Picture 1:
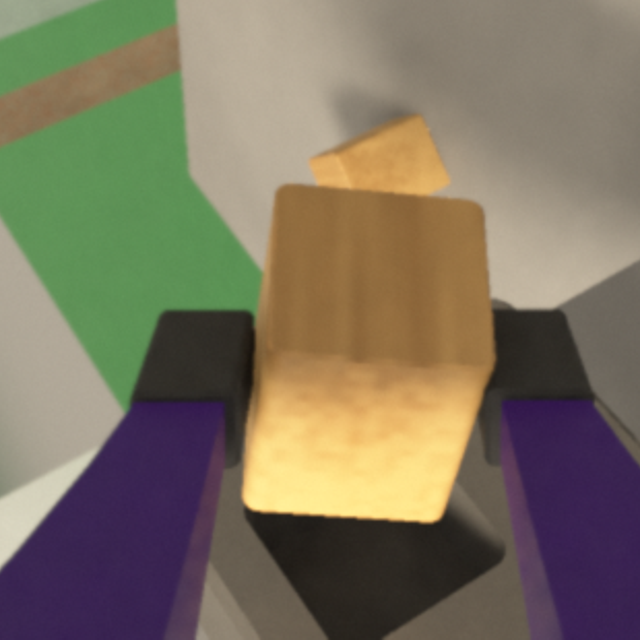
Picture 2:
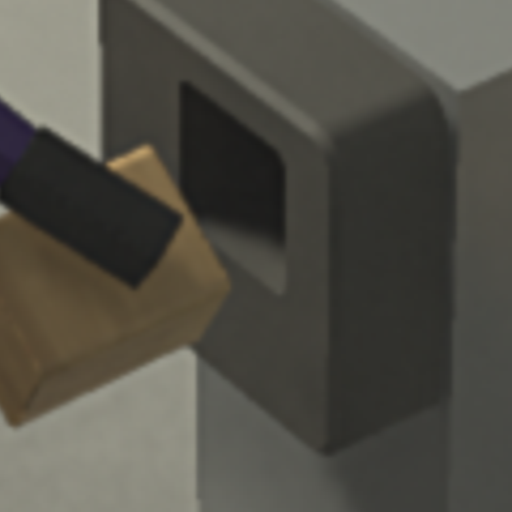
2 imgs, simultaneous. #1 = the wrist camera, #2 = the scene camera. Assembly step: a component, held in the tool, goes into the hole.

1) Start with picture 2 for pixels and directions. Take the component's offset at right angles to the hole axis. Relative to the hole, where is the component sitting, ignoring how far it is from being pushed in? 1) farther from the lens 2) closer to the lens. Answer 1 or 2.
2
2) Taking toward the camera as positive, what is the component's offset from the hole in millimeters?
4 mm
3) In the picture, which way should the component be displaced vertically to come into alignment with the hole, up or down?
Up
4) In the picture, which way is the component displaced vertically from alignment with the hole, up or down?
Down
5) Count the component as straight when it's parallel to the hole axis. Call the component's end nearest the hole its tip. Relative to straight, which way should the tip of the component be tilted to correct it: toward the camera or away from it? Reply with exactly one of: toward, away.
away
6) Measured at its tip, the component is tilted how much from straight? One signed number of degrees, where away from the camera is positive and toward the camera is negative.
-7.8°
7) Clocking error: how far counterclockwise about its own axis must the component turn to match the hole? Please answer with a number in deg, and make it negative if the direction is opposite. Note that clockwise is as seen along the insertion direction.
33.5
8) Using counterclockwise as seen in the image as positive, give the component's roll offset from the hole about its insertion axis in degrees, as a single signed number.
-33.5
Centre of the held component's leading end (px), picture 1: [344, 430]
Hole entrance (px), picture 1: [373, 529]
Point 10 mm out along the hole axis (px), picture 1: [374, 482]
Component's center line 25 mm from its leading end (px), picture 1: [377, 291]
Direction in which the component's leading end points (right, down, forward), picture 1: [-0.16, 0.69, 0.71]
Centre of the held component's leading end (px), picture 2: [174, 243]
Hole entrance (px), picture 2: [231, 186]
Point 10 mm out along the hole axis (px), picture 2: [169, 214]
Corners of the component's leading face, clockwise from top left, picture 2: [150, 141], [234, 285], [198, 343], [117, 202]
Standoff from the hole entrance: 0.013 m
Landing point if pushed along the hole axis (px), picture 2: [257, 206]
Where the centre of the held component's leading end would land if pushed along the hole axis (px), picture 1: [345, 494]
